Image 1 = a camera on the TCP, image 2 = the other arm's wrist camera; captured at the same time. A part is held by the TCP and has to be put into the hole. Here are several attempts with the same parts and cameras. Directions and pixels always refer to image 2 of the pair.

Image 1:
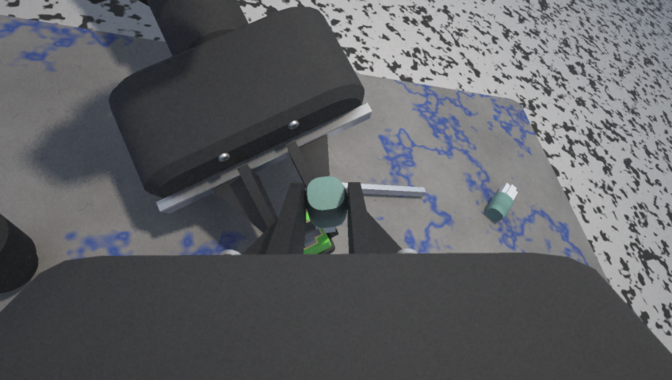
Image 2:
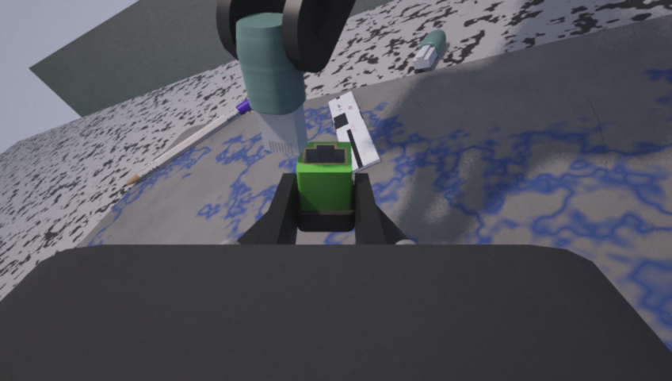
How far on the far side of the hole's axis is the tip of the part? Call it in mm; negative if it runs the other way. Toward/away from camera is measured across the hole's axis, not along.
2
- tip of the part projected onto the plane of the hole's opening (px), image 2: (287, 155)
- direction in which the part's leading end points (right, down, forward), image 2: [0.05, 0.74, 0.68]

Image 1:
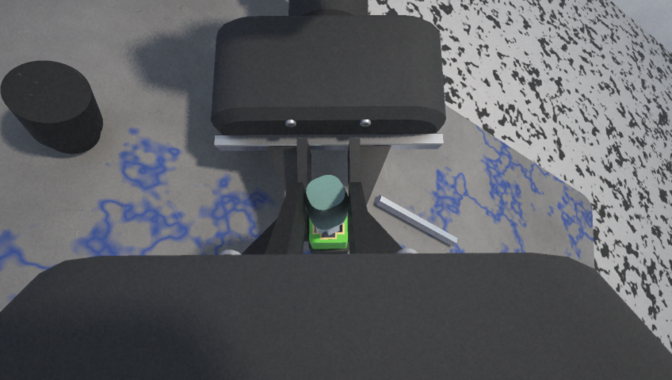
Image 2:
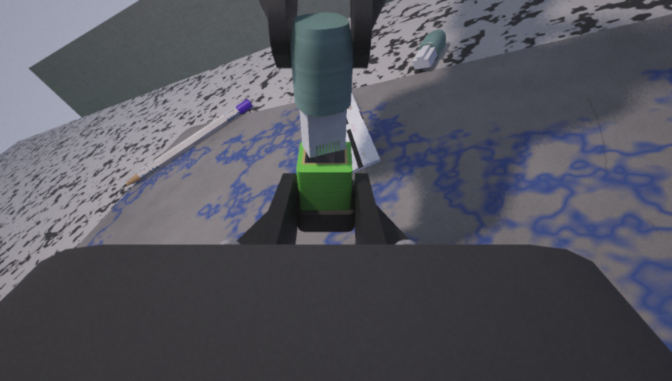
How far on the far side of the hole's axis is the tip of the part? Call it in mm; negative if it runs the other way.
0
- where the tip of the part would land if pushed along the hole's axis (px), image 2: (324, 156)
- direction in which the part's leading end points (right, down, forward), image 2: [-0.01, 0.72, 0.69]

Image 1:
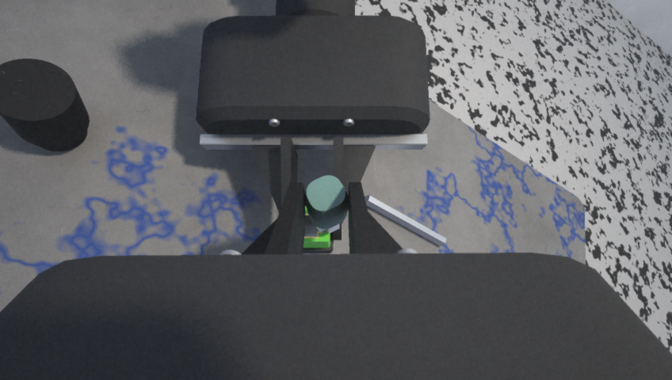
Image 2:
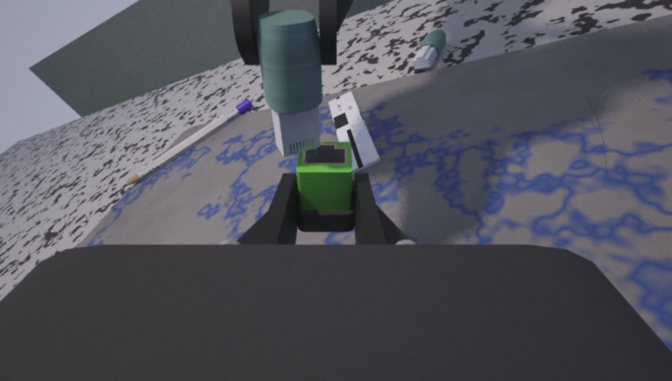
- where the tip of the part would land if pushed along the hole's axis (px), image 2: (299, 156)
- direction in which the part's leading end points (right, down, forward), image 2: [0.00, 0.74, 0.67]
